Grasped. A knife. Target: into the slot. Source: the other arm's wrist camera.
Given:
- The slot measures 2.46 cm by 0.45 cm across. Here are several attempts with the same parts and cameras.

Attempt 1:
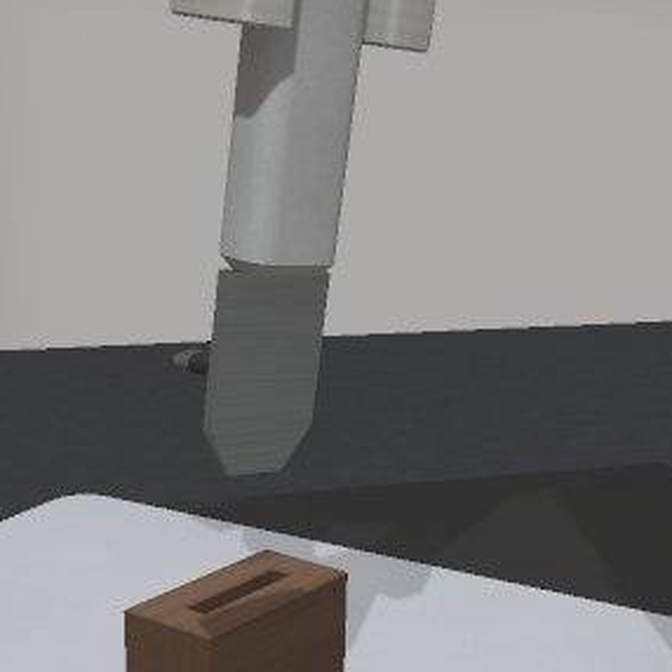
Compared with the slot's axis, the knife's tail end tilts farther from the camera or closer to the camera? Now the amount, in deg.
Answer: Farther, 2°
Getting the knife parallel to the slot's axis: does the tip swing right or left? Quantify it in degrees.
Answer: Right, 6°
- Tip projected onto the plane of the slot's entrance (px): (252, 591)
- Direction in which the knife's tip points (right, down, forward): [-0.14, 0.92, 0.37]

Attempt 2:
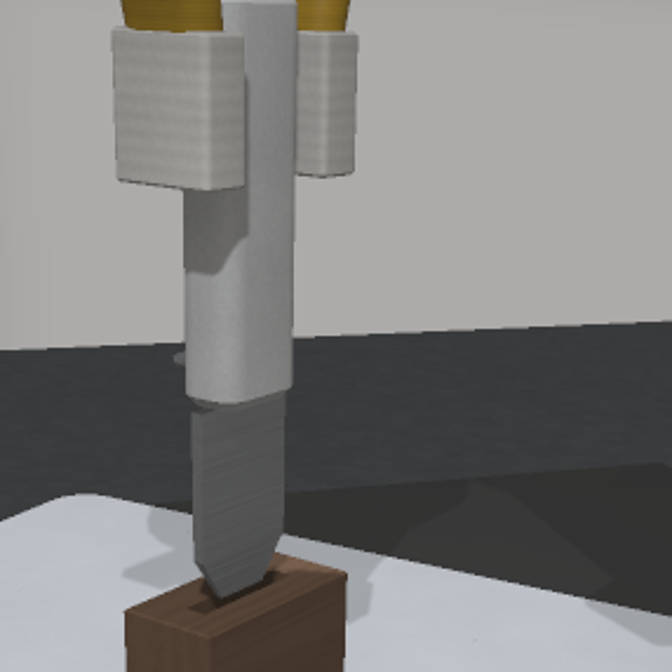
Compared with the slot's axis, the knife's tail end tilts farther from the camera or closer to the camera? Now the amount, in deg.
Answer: 0°
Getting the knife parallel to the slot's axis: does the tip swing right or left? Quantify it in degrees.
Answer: 0°
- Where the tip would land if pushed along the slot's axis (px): (239, 589)
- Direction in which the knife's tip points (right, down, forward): [-0.04, 0.91, 0.41]

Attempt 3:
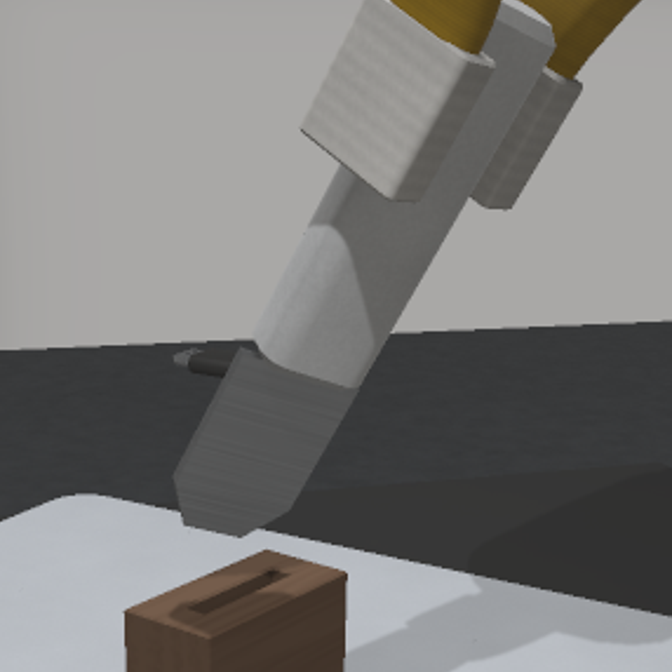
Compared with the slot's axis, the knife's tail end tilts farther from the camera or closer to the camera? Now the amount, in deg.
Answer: Closer, 12°
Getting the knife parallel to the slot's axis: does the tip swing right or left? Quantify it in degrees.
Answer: Right, 25°
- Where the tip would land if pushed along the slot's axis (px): (212, 592)
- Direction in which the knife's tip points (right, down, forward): [-0.48, 0.73, 0.49]

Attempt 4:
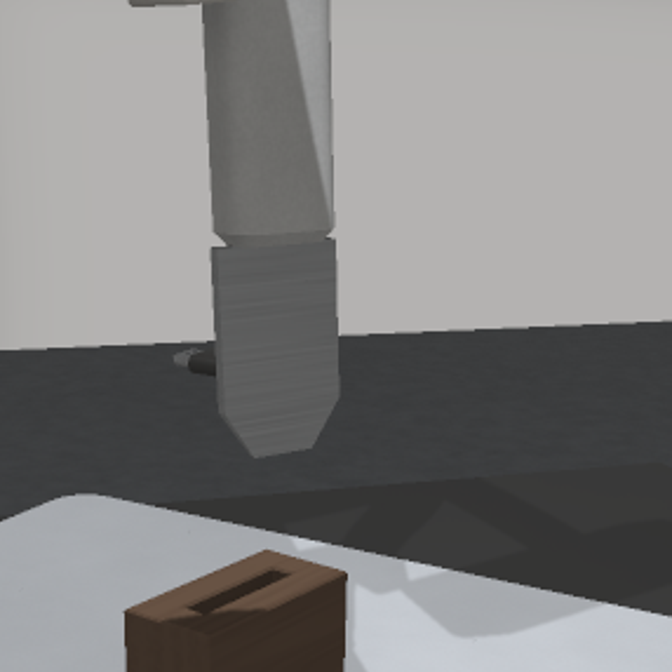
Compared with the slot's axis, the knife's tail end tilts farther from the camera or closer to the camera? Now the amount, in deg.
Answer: Farther, 3°
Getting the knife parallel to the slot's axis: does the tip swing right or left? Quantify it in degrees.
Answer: Left, 3°
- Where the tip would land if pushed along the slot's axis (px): (280, 601)
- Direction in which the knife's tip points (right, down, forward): [0.01, 0.93, 0.36]

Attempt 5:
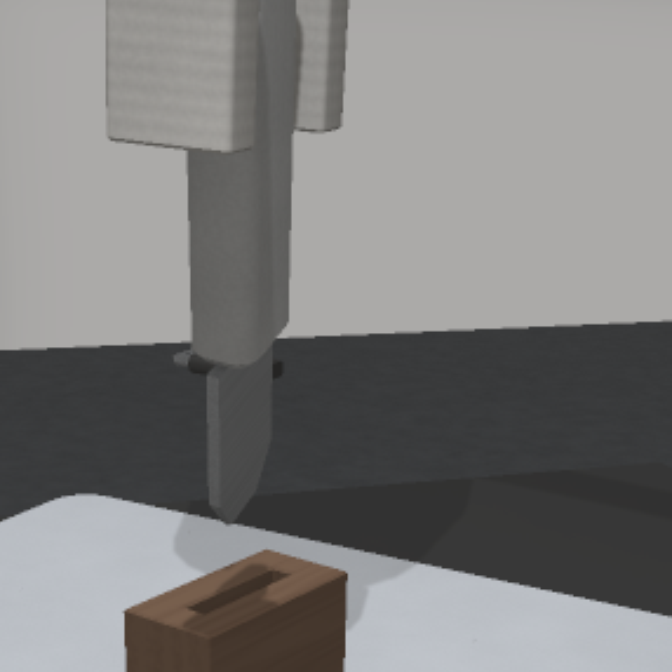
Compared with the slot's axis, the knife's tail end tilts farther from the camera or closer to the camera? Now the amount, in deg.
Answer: Closer, 19°
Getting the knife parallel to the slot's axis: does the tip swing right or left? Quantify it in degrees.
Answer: 0°
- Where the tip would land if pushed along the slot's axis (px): (240, 569)
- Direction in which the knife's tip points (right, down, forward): [-0.07, 0.73, 0.68]

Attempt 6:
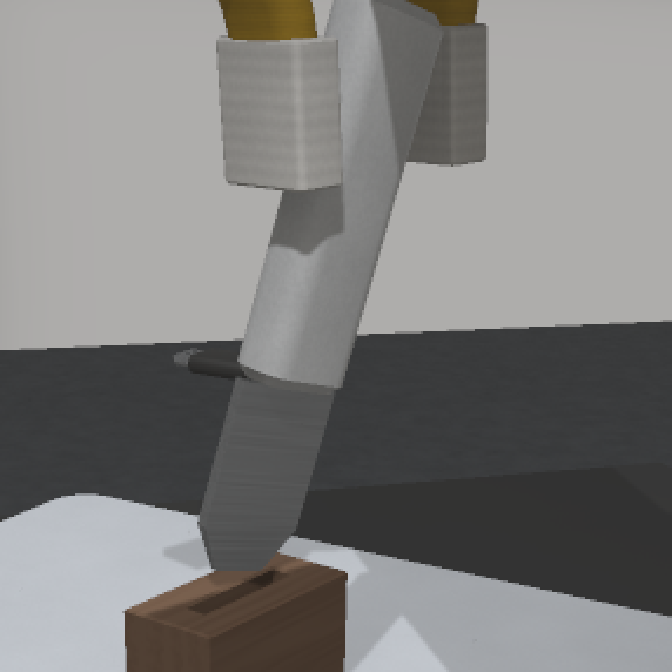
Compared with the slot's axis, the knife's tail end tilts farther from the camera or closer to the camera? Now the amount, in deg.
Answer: Farther, 5°
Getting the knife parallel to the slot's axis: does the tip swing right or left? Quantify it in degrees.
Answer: Right, 15°
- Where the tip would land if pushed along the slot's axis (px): (236, 584)
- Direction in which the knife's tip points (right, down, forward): [-0.29, 0.91, 0.29]
